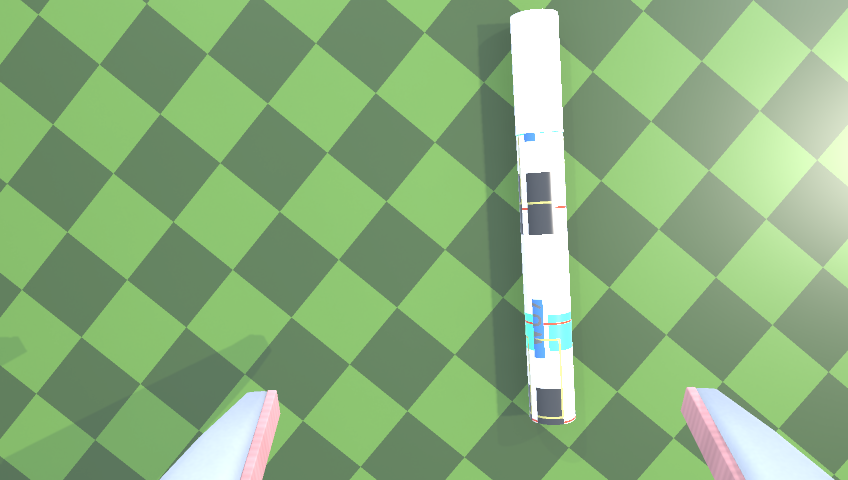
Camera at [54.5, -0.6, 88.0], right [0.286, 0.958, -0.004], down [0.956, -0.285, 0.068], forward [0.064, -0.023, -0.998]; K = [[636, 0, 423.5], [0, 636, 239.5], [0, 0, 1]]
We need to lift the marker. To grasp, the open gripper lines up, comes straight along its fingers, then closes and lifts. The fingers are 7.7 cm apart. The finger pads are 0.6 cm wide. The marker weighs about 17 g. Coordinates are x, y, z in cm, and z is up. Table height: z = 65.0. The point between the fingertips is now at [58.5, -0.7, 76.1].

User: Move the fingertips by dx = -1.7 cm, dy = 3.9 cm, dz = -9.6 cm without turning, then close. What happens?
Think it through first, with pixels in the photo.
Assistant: Open fingertips: [440, 231] and [667, 229]
Their height above the table: 1.5 cm
Way in: clear.
The fingers overlap it by 0.3 cm from their tips.
They meet a corner or a slope.
That's too steep for friction to hold.
Answer: It slips out of the fingers as they lift.
